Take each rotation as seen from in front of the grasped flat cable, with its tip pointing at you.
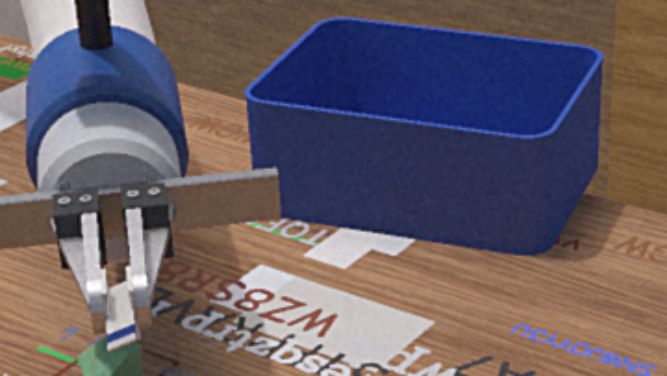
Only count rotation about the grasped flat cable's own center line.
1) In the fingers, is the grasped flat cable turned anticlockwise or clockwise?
anticlockwise
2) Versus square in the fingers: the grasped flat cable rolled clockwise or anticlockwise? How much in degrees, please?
18.3 degrees anticlockwise
